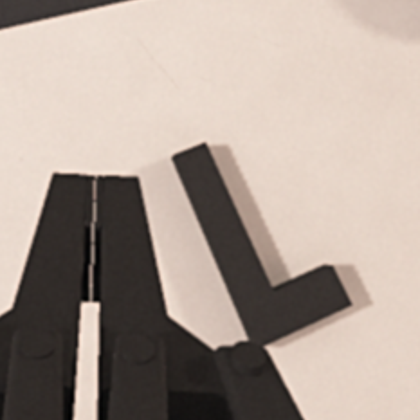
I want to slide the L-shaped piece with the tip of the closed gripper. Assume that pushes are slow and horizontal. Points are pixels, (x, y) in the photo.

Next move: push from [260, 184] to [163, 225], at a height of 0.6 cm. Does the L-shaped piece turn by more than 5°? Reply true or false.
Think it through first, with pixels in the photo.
In the photo, it goes mostly left.
The center of mass is at [247, 253].
The push's line passes above the center of mass.
Pushing left, above the center of mass, turns it counterclockwise.
Answer: true
